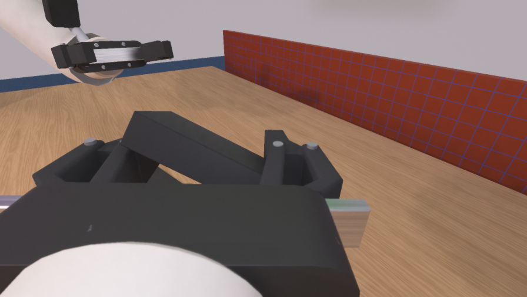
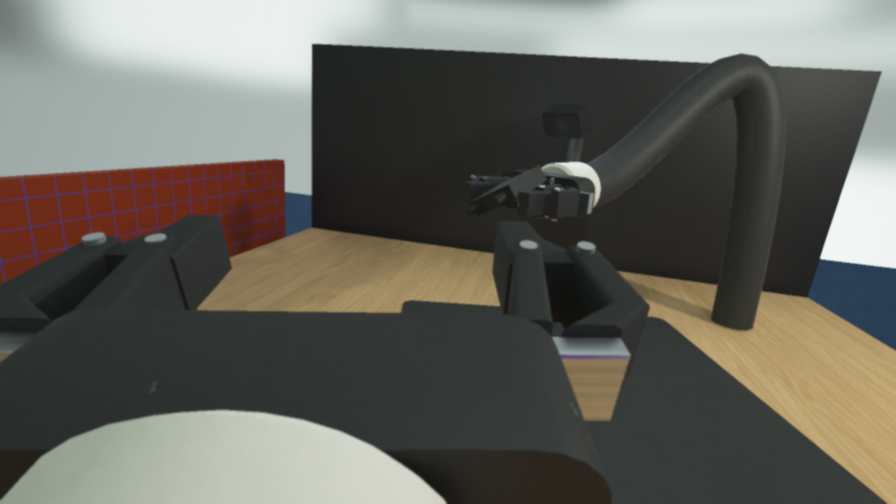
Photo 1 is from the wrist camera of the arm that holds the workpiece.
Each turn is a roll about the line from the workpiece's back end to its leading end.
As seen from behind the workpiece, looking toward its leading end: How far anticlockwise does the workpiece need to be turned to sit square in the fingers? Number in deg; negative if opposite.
26
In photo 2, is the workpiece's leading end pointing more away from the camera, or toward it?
Toward
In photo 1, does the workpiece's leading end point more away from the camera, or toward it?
Away
